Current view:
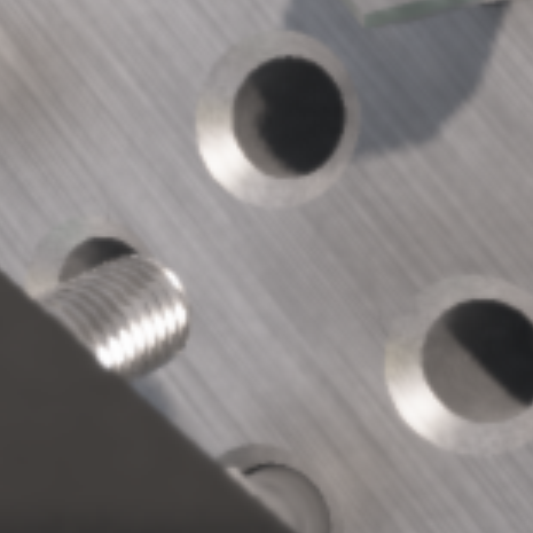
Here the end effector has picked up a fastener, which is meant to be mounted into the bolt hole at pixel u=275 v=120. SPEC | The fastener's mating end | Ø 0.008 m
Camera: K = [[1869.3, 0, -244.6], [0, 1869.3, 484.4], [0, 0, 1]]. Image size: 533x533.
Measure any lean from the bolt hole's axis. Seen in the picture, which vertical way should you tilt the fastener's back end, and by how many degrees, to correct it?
Up, 6°

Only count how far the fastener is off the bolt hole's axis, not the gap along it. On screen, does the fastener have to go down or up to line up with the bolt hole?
Up

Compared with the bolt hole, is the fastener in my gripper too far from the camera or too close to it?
It's too far from the camera.

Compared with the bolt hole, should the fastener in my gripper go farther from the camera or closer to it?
It should go closer to the camera.
